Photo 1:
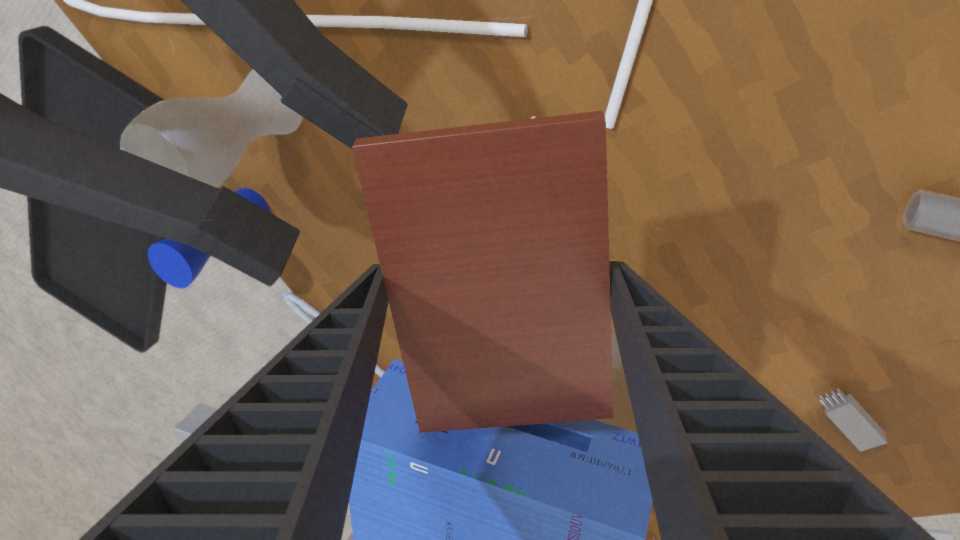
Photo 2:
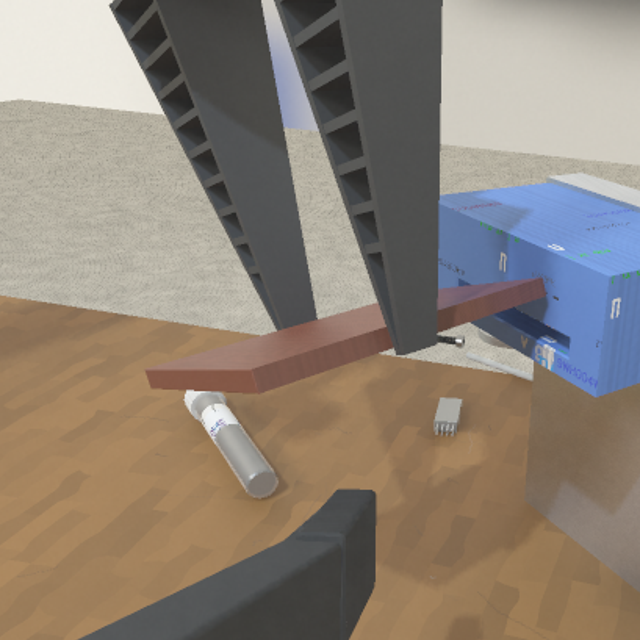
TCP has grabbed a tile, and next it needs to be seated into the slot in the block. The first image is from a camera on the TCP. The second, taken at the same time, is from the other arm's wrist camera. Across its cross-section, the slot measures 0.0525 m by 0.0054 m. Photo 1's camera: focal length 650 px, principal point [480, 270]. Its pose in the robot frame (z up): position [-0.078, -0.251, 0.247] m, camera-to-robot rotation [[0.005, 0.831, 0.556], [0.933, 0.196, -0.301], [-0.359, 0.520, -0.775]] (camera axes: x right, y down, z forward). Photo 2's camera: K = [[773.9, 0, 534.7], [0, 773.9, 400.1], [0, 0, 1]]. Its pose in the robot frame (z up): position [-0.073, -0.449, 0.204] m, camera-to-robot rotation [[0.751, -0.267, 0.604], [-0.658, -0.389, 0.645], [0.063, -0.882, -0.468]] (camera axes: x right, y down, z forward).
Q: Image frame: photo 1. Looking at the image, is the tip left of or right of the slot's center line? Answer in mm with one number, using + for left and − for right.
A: -4.4
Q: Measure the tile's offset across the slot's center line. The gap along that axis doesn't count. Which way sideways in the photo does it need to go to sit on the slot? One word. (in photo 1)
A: left
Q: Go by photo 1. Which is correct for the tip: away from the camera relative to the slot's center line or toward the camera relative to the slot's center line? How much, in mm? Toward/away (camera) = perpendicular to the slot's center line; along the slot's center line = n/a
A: toward, 7.1 mm
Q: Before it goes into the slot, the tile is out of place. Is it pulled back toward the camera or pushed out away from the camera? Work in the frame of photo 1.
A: Pulled back
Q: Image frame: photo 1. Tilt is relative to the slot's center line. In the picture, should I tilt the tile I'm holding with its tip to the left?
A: Yes
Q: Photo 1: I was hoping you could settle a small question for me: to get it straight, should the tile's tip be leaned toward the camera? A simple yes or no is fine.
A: No
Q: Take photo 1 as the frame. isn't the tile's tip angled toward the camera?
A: yes
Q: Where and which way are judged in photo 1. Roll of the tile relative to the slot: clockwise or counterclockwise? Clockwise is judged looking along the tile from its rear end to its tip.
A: counterclockwise
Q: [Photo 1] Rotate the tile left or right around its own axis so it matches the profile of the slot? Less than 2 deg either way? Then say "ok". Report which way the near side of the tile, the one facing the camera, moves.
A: left
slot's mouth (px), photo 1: [499, 415]
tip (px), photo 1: [515, 419]
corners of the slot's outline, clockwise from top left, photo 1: [420, 383], [591, 436], [587, 450], [412, 395]
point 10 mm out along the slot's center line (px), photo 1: [501, 390]
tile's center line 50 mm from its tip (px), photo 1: [494, 261]
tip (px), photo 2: [477, 293]
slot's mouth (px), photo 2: [507, 314]
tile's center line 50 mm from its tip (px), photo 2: [325, 339]
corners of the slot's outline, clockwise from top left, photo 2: [456, 278], [568, 338], [567, 357], [456, 295]
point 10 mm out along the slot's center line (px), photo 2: [478, 321]
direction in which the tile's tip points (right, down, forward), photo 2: [0.66, -0.31, 0.68]
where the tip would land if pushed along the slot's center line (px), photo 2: [496, 289]
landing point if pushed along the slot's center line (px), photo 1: [513, 436]
